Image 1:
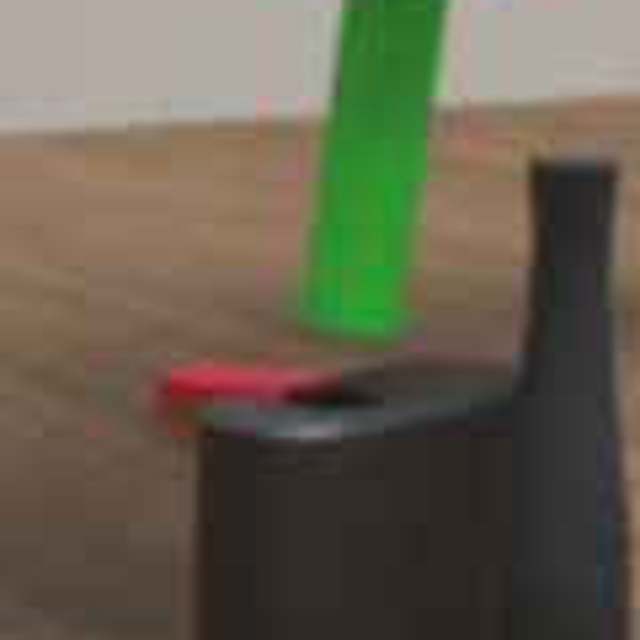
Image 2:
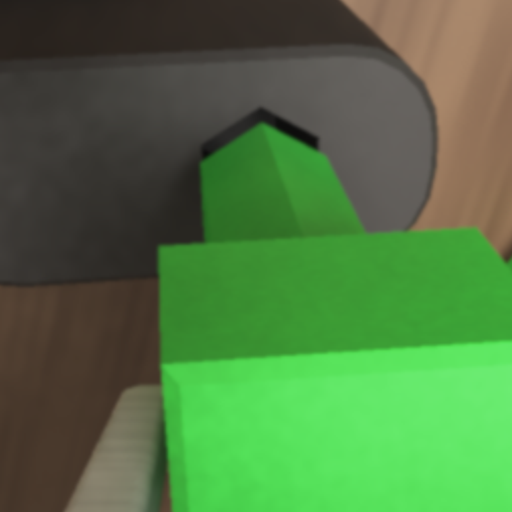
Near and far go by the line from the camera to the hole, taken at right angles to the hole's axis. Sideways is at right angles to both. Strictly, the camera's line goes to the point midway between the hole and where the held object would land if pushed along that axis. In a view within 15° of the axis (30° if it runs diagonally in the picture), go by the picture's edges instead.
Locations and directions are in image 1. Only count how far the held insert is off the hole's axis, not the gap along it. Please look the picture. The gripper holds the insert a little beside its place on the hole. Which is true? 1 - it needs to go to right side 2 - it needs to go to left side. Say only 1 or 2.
2

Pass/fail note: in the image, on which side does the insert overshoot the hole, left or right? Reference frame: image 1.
Right

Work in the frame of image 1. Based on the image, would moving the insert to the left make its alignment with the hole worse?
No

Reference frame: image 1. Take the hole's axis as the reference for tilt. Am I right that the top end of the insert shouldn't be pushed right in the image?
Yes

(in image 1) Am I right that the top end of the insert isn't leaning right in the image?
No

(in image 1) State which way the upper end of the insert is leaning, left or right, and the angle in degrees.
Right, 7 degrees
